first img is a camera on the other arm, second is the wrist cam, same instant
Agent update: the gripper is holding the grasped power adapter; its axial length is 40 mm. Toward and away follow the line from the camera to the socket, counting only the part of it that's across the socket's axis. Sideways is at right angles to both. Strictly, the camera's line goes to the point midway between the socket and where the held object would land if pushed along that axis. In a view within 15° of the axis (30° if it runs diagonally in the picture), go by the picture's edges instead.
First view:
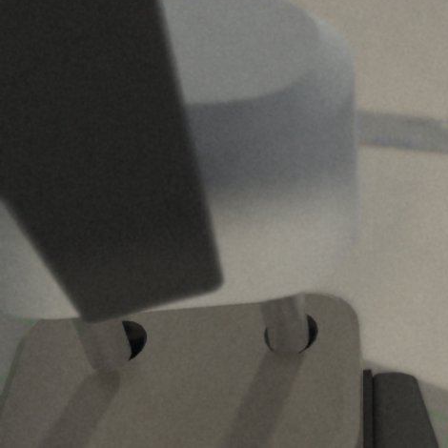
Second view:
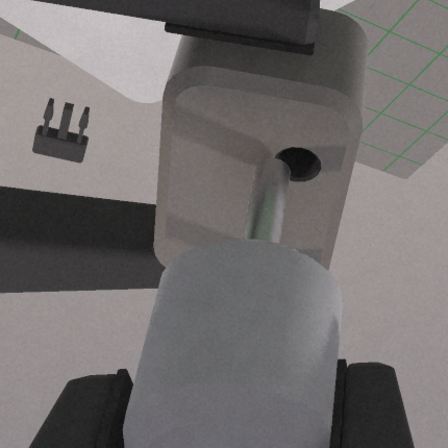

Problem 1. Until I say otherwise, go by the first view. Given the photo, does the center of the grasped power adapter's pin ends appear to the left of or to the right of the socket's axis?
Left
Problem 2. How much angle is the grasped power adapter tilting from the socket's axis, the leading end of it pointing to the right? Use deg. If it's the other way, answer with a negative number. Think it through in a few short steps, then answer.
Leading end at [201, 349]
10 mm back along its center line: [186, 291]
If it were straight, that would be at [182, 291]
The difference has a component of 3.6 px to the right
At about 10.37 px/mm, that's 3.6 / 10.37 = 0.3 mm
Its rear end leans asin(0.3 / 10) = 2° that way, so its leading end points to the left
Answer: -2
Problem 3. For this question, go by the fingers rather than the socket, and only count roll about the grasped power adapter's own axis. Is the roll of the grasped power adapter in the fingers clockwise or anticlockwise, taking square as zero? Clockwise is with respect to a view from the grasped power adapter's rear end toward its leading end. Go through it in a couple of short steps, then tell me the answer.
Across its leading end, its midline runs from [90, 359] to [308, 339]
Square in the fingers, that would run from [90, 377] to [305, 323]
So it's rolled about 12° clockwise
Answer: Clockwise
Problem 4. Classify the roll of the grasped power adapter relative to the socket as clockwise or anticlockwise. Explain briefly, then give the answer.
Across its leading end, its midline runs from [90, 359] to [308, 339]
Matched to the socket, that would run from [92, 353] to [308, 345]
So it's rolled about 4° anticlockwise
Answer: Anticlockwise
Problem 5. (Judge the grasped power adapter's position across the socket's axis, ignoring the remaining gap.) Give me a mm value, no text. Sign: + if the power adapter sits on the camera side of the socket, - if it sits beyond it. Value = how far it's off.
2.1
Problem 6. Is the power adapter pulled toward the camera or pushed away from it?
pulled
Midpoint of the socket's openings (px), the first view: [205, 337]
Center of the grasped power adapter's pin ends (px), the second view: [270, 218]
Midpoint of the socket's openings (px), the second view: [287, 216]
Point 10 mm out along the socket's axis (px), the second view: [279, 272]
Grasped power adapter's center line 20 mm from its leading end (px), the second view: [249, 342]
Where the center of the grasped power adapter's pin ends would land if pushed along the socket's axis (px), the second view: [270, 213]
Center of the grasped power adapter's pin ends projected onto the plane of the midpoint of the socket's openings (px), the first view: [203, 354]
